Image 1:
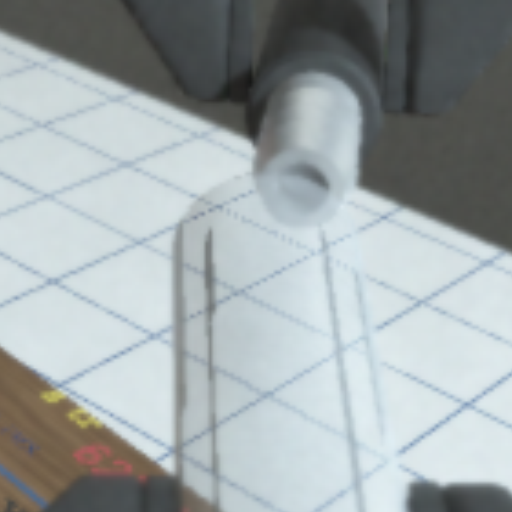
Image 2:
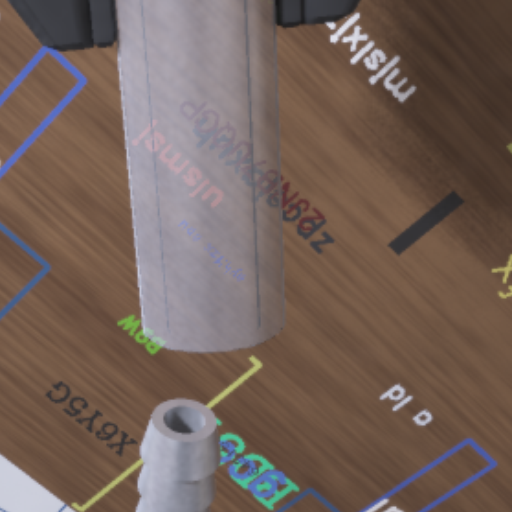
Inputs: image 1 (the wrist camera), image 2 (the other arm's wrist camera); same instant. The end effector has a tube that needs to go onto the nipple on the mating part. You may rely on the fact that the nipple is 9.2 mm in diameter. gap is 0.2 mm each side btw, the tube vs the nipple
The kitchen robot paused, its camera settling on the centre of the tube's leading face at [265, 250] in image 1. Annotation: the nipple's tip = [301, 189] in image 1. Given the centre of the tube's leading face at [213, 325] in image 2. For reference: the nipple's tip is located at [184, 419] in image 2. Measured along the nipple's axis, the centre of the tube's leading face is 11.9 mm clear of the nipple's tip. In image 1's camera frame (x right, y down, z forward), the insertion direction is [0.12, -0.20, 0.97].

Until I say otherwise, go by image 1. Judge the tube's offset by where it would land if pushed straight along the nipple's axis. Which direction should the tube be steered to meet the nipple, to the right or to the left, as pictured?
It should be steered to the right.
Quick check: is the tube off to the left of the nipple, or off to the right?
It's off to the left.
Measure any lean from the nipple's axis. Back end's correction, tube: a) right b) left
b
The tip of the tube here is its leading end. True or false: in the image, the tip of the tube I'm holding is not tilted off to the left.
False
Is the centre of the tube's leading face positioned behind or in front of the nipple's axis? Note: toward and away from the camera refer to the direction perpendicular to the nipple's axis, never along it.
behind
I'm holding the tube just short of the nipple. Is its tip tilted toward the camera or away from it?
Toward the camera.
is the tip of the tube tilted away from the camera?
no
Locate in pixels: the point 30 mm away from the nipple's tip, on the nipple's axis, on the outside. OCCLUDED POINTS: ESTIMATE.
[279, 330]
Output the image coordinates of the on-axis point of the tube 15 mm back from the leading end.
[276, 370]
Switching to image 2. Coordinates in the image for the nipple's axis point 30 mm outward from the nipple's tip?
[211, 171]
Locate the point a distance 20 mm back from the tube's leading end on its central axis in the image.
[201, 133]
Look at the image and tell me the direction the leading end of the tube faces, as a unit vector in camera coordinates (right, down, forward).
[0.10, 0.92, 0.37]
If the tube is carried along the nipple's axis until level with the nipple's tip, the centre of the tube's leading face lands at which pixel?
[202, 413]
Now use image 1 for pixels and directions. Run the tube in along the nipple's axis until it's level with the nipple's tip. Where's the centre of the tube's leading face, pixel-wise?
[275, 200]
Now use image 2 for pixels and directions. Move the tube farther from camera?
No
